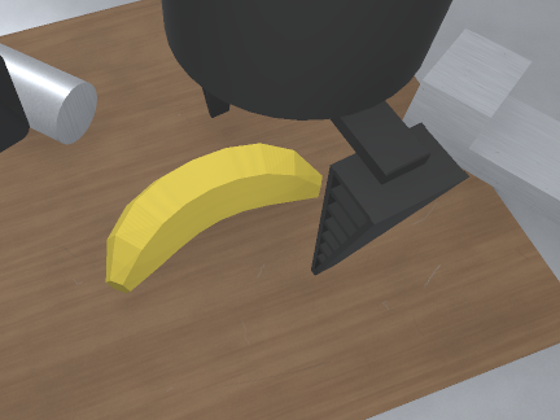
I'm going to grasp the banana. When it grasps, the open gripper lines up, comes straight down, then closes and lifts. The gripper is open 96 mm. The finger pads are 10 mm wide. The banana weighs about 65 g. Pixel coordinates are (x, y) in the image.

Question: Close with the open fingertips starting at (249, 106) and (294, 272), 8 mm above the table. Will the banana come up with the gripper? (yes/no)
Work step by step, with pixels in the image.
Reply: Way in: clear.
The fingers overlap it by 21 mm from their tips.
Width at the pads: 32 mm
Once gripped, the pads press on it head-on.
Weight: about 65 g
Center of mass: (207, 199), 32 mm horizontally from the middle of where it's gripped
The pads can hold that.
Answer: yes
